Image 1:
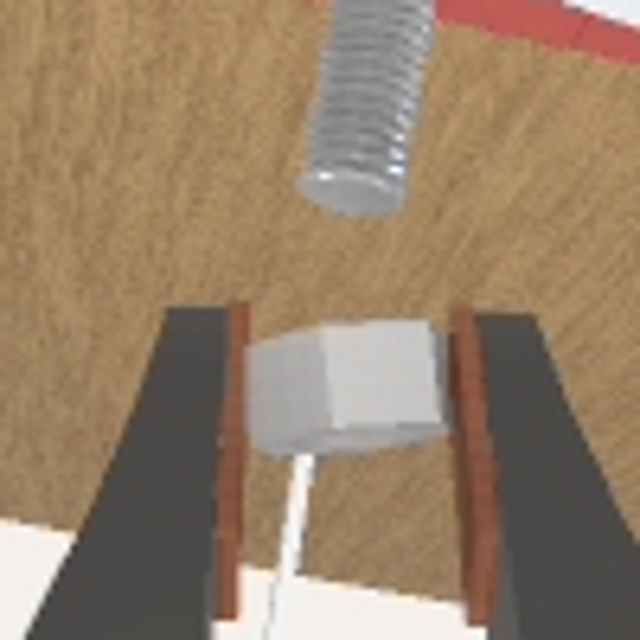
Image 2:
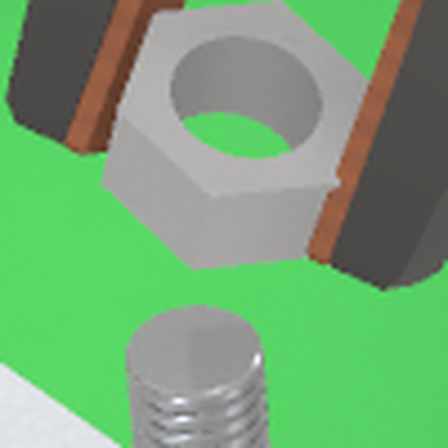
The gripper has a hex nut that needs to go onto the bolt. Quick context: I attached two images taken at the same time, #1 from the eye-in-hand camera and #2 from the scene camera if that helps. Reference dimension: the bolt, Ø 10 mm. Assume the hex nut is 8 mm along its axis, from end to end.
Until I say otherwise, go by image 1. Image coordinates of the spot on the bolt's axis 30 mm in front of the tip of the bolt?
(287, 524)
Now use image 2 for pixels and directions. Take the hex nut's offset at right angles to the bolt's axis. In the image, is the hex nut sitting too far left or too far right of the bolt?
Right
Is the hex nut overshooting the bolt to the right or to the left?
right
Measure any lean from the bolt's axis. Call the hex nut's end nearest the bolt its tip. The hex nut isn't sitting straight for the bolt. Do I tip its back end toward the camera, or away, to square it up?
Away
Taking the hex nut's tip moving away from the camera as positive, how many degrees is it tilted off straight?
13°
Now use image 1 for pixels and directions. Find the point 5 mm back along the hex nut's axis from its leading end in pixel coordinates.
(350, 398)
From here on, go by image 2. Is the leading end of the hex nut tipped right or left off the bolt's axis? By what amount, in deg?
left, 11 deg
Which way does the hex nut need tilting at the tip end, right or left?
Right
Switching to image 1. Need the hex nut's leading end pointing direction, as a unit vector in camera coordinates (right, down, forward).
[-0.09, -0.98, 0.20]
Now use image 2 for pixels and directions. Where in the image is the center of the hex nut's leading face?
(227, 173)
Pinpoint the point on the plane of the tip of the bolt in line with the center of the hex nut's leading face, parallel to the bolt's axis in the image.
(239, 327)
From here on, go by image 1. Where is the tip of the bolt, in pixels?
(348, 196)
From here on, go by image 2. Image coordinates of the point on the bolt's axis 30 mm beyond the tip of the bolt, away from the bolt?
(167, 13)
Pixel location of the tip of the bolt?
(193, 348)
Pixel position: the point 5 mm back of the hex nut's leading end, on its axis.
(238, 128)
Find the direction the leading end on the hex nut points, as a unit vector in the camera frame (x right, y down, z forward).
[-0.13, 0.74, 0.66]
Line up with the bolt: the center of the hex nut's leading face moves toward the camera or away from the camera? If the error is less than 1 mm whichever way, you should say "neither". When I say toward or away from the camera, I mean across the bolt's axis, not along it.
toward
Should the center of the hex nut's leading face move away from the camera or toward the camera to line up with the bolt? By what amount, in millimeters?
toward, 1.8 mm
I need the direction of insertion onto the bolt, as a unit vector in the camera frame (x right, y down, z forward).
[0.07, 0.87, 0.49]
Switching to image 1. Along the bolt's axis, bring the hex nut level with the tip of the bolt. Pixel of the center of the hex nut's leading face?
(371, 187)
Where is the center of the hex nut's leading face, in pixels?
(343, 340)
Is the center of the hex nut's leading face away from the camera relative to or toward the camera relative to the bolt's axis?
toward
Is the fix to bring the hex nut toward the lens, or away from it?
Away from the lens, 3.3 mm.
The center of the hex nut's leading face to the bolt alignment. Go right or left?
left
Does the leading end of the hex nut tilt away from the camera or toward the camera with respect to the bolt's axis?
toward
